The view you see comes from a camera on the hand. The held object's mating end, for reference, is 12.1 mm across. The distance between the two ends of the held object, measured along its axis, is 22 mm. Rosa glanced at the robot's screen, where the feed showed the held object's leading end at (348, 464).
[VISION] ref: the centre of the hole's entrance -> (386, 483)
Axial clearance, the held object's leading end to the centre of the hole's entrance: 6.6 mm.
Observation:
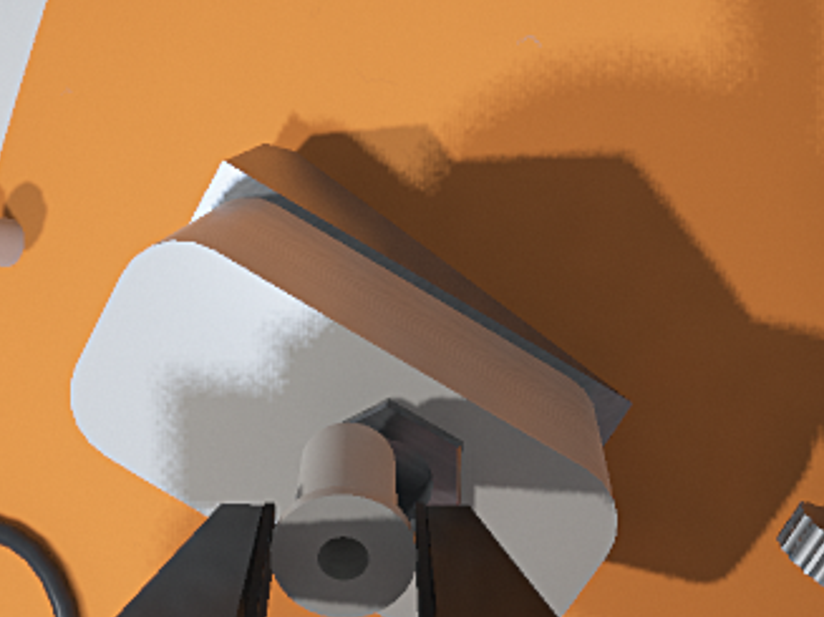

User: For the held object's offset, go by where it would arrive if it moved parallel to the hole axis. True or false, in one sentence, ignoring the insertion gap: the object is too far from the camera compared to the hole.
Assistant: False, it is not too far from the camera.
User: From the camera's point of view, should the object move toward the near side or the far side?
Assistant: Toward the far side.
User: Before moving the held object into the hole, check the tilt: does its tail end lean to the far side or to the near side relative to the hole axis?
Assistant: far side
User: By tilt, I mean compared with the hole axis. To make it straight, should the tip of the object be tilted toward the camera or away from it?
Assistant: The tip should be tilted 4° away from the camera.
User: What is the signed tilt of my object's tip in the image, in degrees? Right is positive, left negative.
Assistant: -8°
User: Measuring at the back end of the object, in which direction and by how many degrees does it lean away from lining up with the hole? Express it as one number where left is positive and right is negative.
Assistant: -8°
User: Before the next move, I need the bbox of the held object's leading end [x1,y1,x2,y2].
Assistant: [301, 422, 394, 505]
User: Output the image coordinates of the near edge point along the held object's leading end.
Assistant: (361, 424)
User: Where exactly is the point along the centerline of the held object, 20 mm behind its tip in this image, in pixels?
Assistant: (343, 547)
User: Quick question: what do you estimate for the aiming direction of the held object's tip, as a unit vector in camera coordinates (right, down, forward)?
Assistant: [0.00, -0.35, 0.94]
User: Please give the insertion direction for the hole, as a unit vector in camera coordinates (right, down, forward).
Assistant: [0.11, -0.24, 0.96]
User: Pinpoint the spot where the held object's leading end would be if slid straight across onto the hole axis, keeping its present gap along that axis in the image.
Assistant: (381, 502)
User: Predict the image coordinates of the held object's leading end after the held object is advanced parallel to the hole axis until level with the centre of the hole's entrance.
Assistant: (354, 446)
